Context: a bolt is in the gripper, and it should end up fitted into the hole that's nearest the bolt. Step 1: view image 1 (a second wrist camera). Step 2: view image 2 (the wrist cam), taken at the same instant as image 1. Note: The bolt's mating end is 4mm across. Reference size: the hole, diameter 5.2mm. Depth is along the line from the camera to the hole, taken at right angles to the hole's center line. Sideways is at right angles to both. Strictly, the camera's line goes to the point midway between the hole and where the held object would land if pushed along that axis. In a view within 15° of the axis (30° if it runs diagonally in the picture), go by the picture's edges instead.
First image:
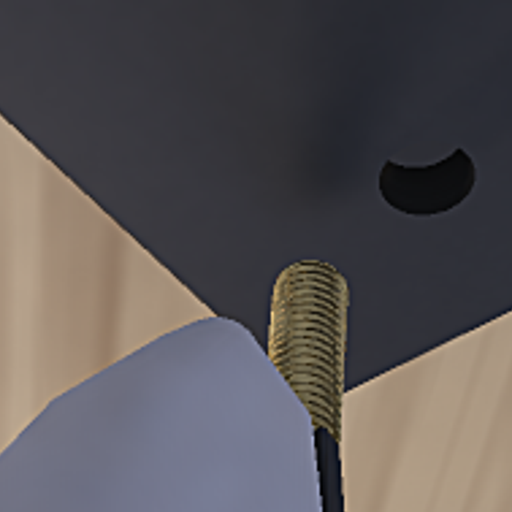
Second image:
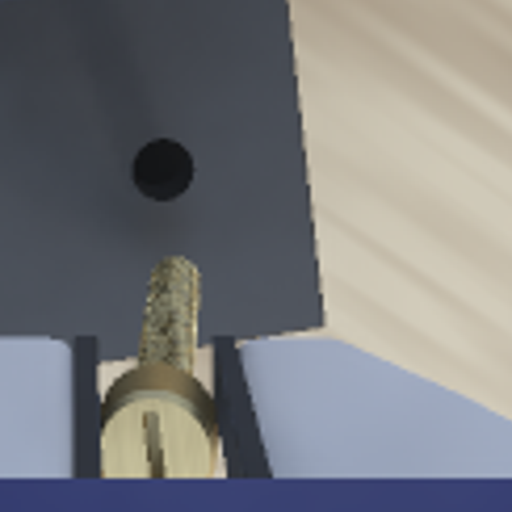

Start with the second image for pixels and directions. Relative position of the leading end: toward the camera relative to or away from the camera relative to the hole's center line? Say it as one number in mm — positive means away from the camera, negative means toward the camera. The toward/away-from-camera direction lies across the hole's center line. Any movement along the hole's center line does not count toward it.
7
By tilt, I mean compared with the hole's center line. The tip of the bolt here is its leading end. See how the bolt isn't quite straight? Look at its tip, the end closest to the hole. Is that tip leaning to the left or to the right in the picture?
Right
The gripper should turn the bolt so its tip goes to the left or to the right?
So the tip goes to the left.
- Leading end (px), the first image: (311, 288)
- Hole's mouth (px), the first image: (427, 179)
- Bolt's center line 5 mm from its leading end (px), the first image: (306, 344)
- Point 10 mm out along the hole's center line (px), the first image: (449, 313)
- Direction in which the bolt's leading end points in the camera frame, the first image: [0.06, -0.60, 0.80]
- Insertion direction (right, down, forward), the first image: [-0.04, -0.73, 0.68]
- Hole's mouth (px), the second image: (163, 170)
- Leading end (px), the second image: (175, 280)
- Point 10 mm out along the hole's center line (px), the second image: (183, 214)
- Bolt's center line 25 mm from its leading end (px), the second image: (155, 449)
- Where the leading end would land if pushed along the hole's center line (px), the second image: (167, 259)
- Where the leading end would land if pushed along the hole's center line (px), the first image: (306, 235)
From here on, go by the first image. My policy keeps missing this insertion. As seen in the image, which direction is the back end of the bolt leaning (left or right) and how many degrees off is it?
Left, 5 degrees
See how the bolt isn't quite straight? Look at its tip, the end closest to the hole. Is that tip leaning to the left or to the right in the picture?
Right
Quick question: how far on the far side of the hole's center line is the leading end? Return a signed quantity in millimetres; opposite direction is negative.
3
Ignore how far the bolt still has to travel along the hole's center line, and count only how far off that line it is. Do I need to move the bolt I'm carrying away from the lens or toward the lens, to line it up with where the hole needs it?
I need to move it toward the lens.
